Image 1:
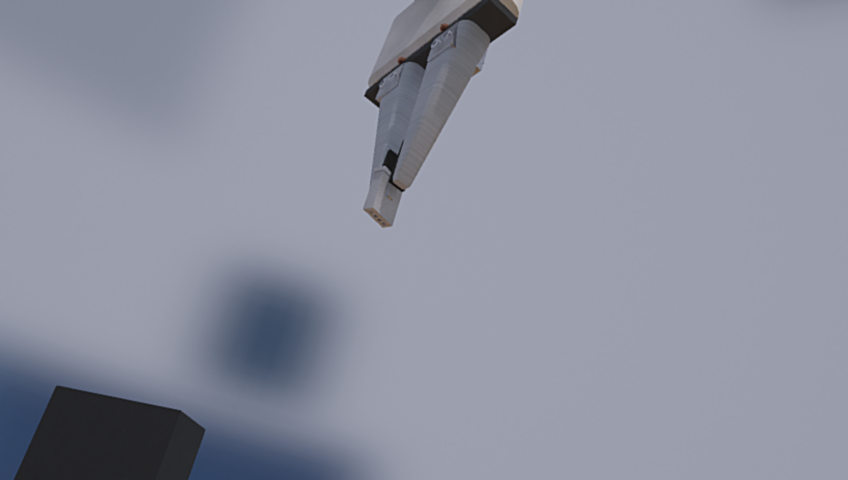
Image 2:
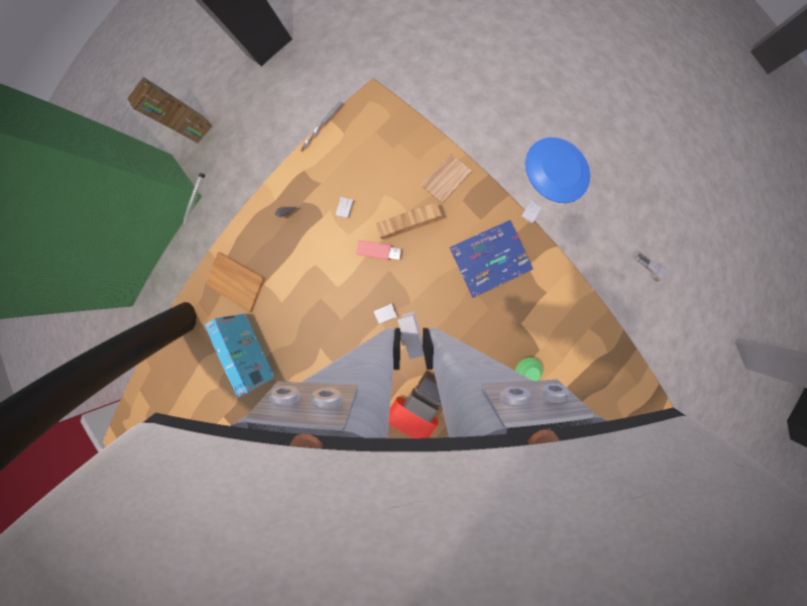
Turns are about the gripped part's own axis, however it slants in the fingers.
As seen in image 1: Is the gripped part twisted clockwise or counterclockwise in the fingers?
Clockwise
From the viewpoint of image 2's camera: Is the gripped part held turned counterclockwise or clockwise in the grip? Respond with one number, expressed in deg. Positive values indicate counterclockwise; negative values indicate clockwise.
17
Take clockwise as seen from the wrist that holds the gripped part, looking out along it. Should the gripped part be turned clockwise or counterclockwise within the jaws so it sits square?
Clockwise
